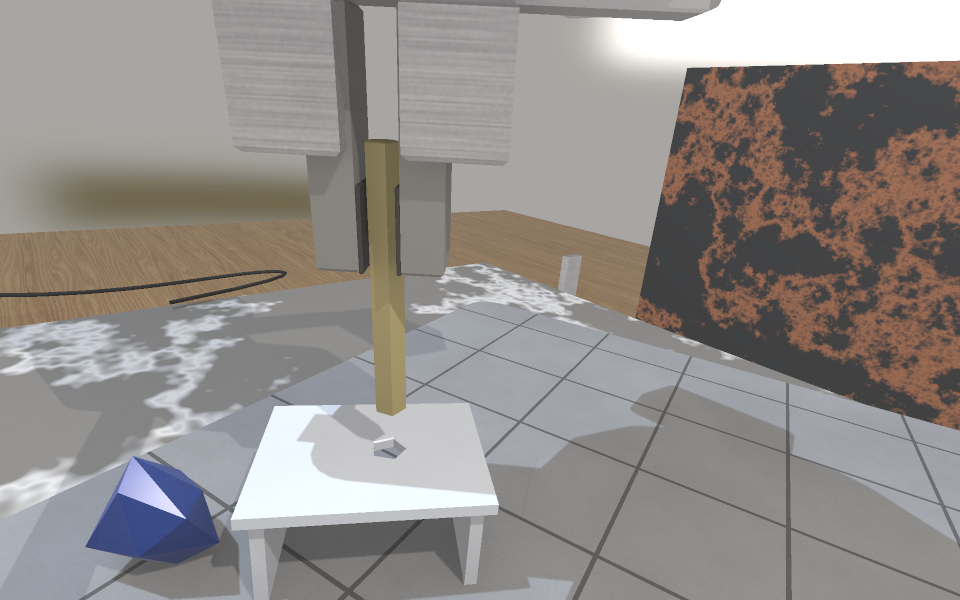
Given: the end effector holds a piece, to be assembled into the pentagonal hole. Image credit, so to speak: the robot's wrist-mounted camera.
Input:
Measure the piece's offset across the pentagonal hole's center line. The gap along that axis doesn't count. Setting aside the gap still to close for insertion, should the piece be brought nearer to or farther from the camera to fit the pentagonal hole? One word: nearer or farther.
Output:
farther

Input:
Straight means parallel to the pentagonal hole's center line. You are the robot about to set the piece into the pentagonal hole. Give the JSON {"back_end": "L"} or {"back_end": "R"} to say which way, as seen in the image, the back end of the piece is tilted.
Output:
{"back_end": "L"}

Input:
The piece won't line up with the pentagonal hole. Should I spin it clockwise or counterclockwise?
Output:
Spin it 12° counterclockwise.

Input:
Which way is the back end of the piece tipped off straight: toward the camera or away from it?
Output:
The back end is tipped toward the camera.

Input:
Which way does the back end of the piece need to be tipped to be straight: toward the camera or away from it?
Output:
The back end needs to be tipped away from the camera.

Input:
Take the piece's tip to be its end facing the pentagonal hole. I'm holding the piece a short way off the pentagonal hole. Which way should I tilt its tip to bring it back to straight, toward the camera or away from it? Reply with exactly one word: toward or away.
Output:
toward
